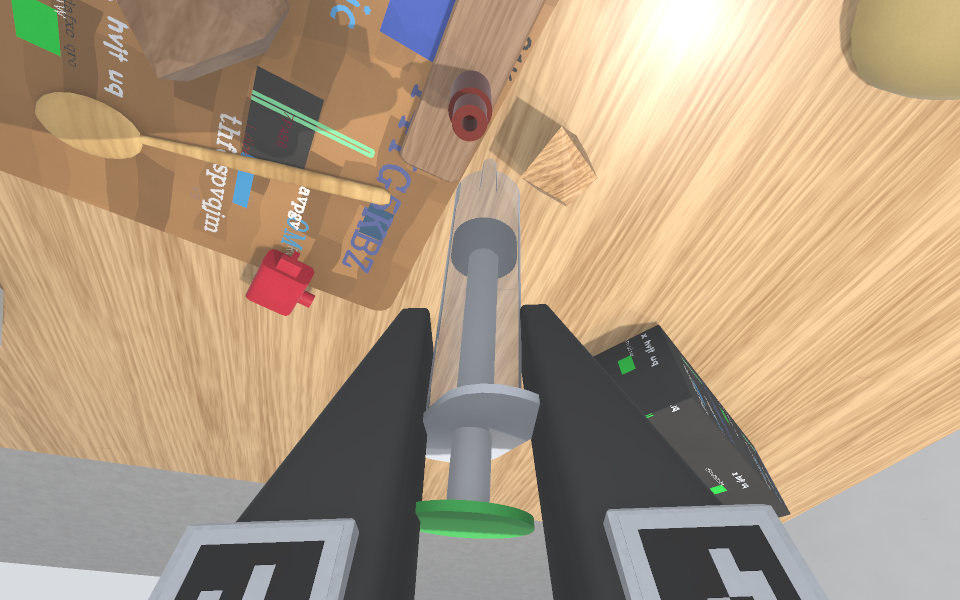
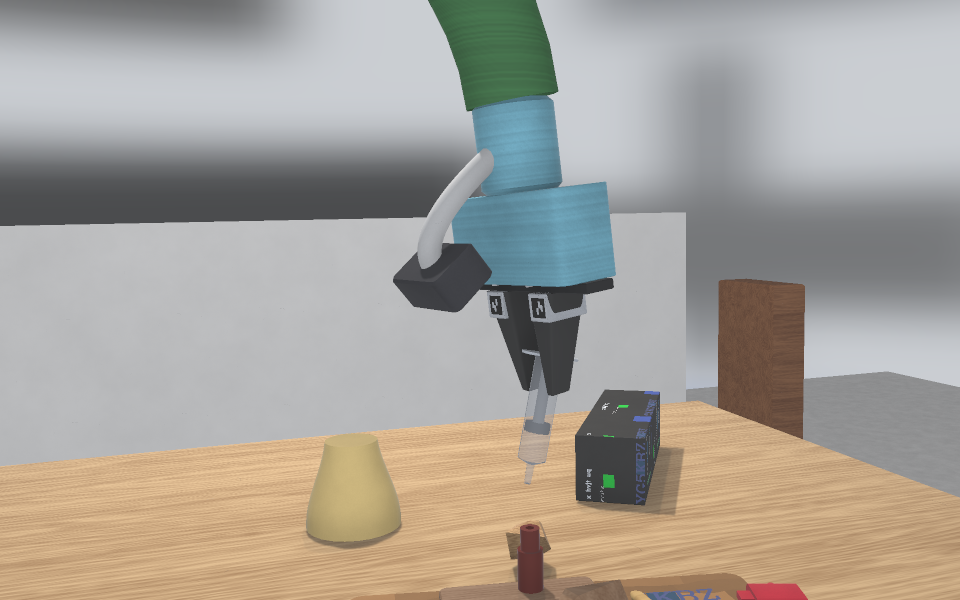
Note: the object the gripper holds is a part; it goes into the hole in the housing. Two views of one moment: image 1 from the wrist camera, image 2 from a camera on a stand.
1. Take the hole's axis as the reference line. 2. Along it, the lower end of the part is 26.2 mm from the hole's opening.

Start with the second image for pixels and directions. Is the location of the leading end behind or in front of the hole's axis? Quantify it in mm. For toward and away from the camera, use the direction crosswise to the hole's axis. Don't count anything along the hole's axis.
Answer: Behind, 7.5 mm

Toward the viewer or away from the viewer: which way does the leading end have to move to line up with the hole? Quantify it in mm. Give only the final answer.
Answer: Toward, 7.5 mm

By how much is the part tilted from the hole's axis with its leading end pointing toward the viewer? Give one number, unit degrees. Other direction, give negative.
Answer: 5

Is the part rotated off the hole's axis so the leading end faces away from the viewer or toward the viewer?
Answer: Toward
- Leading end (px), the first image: [489, 164]
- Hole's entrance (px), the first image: [469, 123]
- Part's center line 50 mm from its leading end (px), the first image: [481, 292]
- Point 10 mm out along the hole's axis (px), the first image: [468, 133]
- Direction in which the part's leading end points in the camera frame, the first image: [0.06, -0.79, 0.62]
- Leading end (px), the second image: [527, 483]
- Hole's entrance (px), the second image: [529, 527]
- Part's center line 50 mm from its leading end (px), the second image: [541, 406]
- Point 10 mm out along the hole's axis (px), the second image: [529, 512]
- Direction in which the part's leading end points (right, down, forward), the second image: [-0.17, 0.98, 0.03]
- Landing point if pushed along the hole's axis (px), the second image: [528, 523]
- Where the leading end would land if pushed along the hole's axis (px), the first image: [488, 134]

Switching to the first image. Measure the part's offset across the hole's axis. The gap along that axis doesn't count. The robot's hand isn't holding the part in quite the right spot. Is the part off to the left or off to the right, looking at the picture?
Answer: It's off to the right.
